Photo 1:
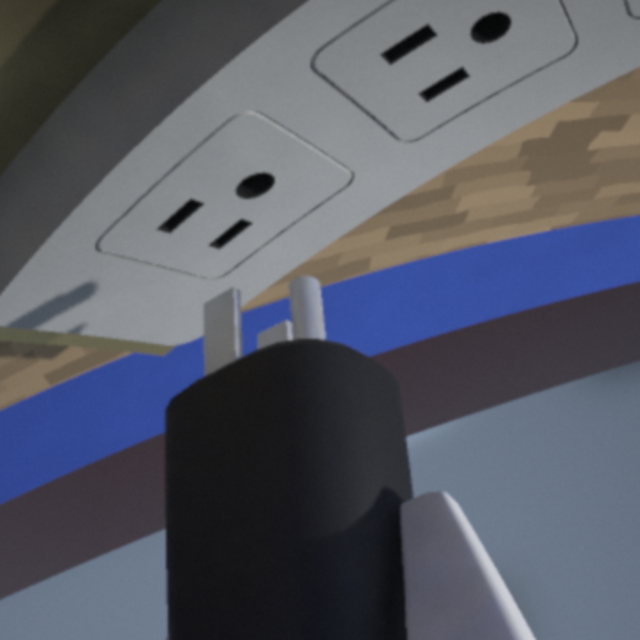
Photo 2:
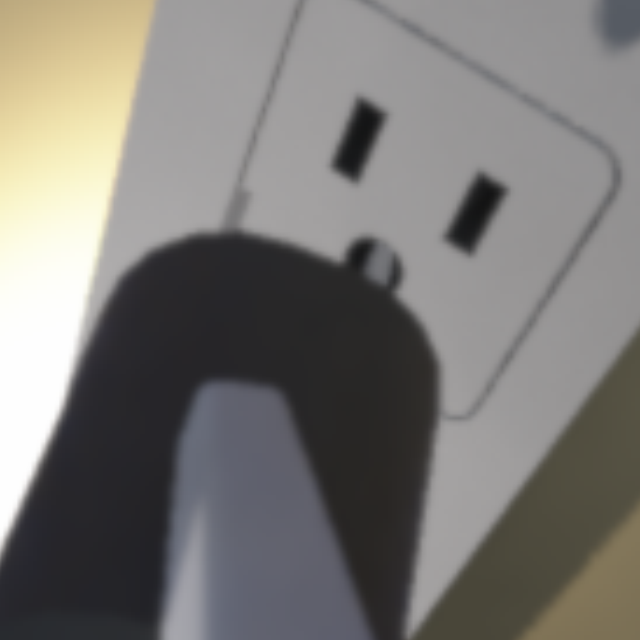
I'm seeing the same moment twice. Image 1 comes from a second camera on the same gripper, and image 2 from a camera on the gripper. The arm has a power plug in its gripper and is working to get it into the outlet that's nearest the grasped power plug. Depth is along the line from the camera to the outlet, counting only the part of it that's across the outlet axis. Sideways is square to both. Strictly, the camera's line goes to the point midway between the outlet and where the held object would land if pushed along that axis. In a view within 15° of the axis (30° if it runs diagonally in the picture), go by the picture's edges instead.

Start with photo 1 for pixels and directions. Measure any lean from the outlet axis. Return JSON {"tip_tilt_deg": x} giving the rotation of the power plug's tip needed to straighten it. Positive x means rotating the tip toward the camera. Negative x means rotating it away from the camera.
{"tip_tilt_deg": 12}
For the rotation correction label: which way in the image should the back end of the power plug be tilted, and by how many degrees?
Right, 16°
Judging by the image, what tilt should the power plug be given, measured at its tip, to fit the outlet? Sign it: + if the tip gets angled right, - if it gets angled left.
-16°
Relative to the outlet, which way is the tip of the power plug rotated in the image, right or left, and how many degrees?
Right, 16 degrees
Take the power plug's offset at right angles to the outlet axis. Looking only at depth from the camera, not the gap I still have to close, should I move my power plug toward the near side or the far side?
Toward the near side.
